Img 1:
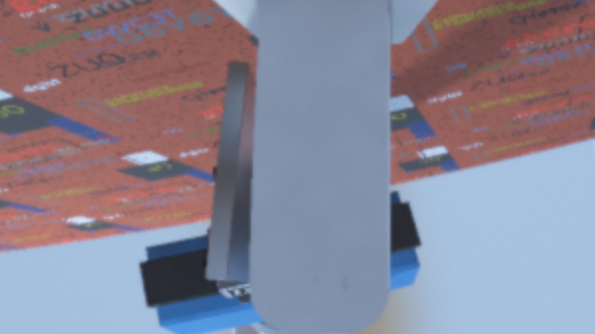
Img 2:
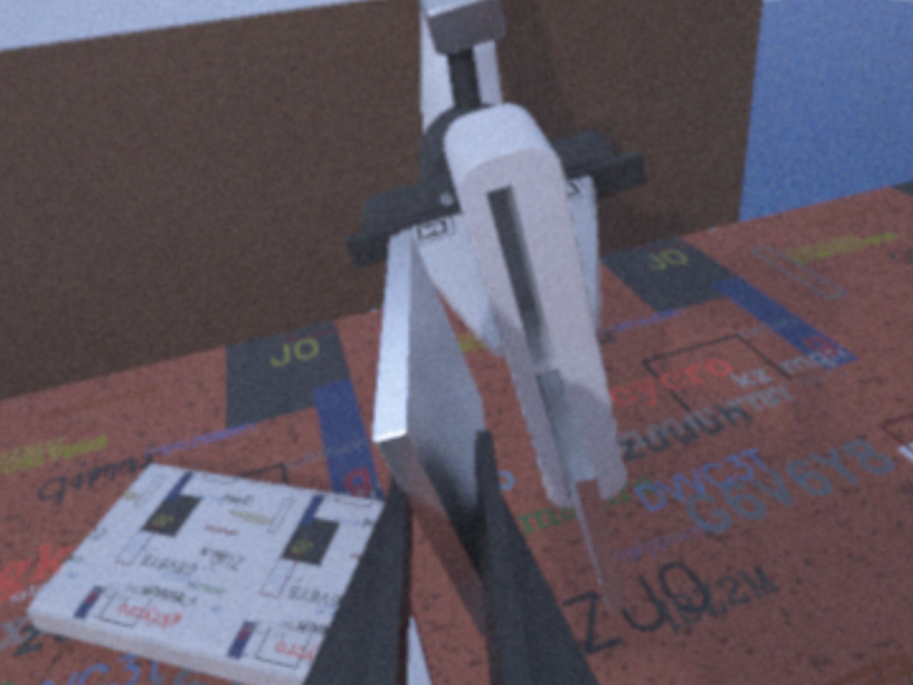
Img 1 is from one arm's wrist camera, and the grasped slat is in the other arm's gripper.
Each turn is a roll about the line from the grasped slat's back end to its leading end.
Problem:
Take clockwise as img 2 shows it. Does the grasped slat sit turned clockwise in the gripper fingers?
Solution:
no
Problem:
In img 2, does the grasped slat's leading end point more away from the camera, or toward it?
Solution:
away
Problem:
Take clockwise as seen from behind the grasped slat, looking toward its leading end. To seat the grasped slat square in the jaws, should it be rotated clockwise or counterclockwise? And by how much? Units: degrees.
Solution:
clockwise, 18°
